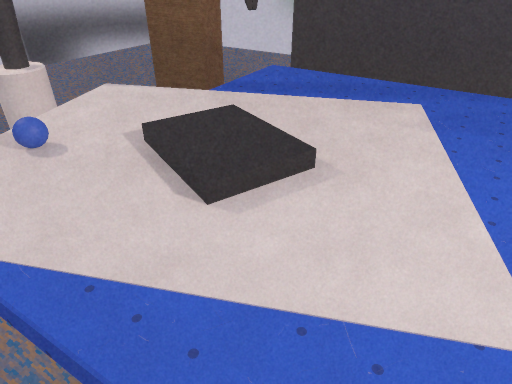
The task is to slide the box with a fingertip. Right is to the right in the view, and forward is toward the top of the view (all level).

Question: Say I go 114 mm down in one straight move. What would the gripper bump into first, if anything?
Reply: Nothing
